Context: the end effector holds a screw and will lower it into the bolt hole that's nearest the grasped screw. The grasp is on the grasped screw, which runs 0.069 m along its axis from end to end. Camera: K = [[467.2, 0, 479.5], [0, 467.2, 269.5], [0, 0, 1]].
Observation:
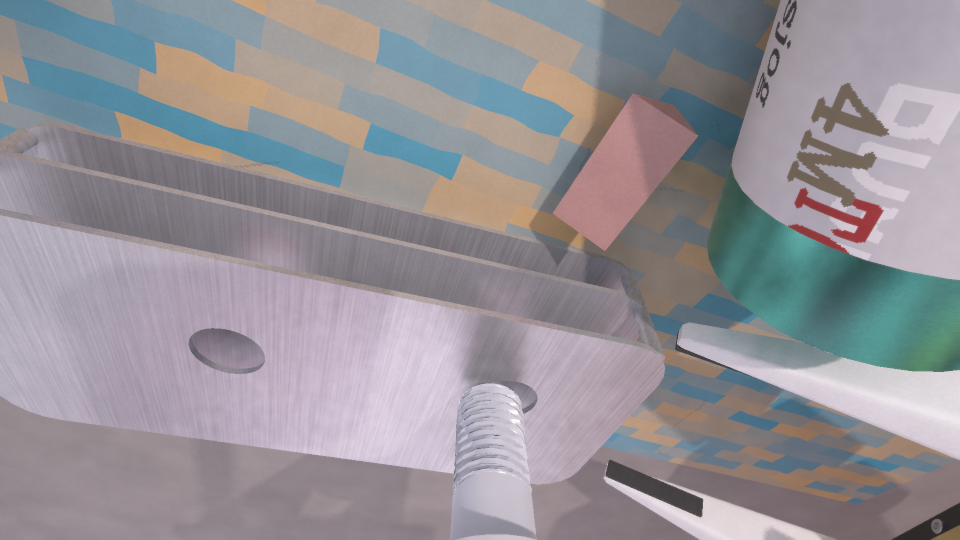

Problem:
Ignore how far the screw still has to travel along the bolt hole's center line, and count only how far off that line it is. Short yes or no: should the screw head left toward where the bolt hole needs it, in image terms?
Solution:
No
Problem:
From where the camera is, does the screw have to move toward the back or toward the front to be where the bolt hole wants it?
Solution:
back
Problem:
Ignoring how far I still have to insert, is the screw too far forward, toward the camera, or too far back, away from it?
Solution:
It's too far forward.
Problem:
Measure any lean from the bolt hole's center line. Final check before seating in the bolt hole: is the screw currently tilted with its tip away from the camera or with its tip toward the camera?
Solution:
It is tilted with its tip 14.2° away from the camera.
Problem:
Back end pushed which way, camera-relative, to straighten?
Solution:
Away from the camera.
